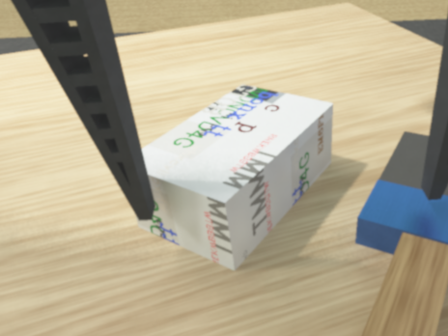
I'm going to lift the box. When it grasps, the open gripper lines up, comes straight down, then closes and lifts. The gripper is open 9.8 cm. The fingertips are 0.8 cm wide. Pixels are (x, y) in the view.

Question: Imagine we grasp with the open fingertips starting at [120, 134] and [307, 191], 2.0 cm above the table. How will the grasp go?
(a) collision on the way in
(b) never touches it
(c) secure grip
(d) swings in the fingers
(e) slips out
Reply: c
